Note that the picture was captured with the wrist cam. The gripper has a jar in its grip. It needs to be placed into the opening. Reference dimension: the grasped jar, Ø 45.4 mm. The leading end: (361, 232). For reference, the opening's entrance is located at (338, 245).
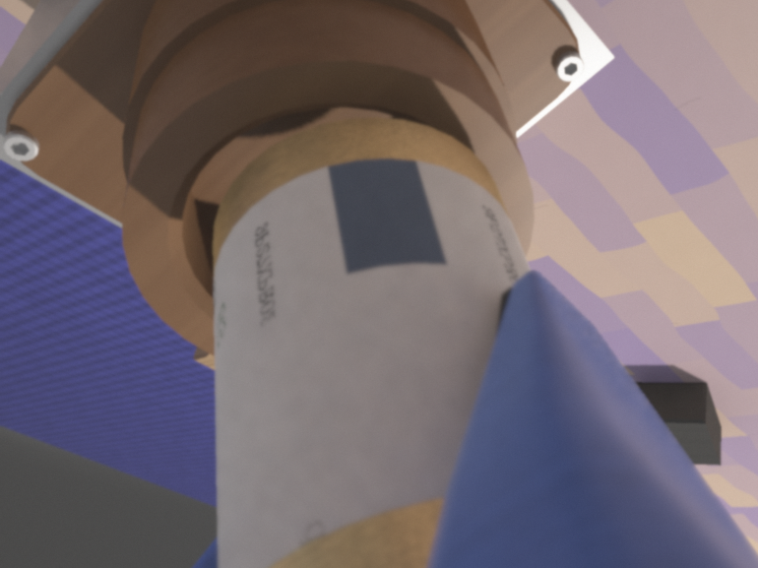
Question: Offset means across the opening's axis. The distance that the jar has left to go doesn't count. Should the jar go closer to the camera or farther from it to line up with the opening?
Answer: Farther
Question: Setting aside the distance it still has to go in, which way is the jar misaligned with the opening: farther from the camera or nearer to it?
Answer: Nearer
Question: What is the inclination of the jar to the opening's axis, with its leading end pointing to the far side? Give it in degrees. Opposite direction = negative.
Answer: -2
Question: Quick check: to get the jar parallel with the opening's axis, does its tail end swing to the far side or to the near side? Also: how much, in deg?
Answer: near side, 2°
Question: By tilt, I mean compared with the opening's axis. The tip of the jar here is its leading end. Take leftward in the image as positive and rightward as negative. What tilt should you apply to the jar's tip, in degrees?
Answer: -2°
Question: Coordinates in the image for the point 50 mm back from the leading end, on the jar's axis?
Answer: (418, 506)
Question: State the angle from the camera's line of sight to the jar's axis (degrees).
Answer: 41°
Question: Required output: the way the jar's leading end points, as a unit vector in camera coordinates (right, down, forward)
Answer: [-0.22, -0.70, 0.68]
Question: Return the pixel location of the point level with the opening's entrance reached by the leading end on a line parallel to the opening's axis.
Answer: (359, 218)
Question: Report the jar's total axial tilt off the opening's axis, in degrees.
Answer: 3°
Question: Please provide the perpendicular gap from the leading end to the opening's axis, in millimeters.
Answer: 6.5 mm
